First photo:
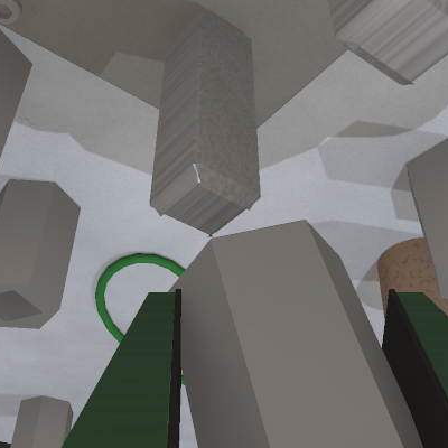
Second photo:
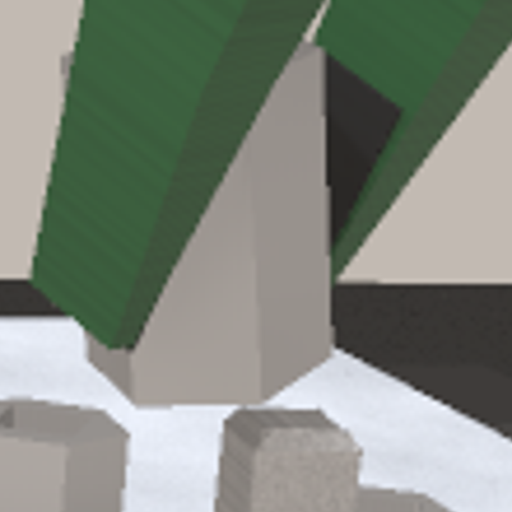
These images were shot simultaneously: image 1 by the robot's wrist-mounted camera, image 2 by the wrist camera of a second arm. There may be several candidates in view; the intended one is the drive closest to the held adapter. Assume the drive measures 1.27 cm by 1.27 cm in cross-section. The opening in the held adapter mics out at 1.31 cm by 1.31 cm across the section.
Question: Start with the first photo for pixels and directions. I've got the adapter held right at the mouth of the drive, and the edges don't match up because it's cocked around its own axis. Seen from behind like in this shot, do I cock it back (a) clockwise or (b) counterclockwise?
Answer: a
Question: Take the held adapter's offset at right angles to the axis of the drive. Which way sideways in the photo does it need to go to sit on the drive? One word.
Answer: left
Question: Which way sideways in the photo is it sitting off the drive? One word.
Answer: right
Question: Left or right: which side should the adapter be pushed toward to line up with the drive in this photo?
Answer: left
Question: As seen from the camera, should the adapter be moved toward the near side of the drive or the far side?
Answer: near
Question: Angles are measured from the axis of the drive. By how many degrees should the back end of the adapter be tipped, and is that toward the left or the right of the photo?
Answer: 14°, toward the left.
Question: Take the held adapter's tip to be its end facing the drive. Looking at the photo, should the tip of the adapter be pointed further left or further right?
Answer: It should be pointed further right.
